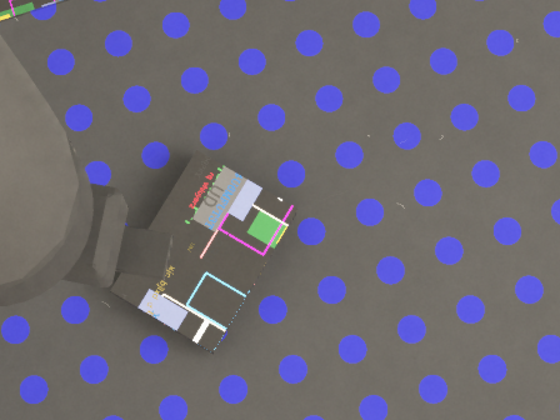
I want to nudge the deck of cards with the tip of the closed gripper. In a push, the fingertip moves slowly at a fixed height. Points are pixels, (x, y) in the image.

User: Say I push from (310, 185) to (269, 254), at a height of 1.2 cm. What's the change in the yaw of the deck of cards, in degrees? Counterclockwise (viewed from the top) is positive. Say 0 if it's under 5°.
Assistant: -19
